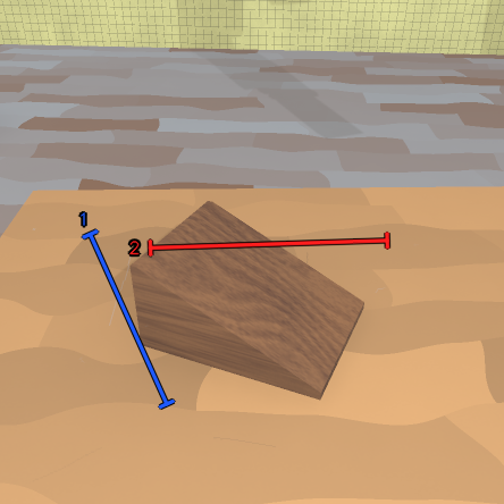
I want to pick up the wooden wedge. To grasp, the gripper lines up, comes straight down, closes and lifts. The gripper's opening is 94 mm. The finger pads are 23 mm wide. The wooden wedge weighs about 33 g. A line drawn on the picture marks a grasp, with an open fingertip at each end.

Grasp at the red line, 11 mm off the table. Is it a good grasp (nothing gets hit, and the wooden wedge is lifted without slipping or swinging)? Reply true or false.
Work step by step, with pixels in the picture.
Open fingertips: [150, 247] and [387, 240]
Way in: clear.
The fingers overlap it by 20 mm from their tips.
They meet a corner or a slope.
That's too steep for friction to hold.
Answer: false
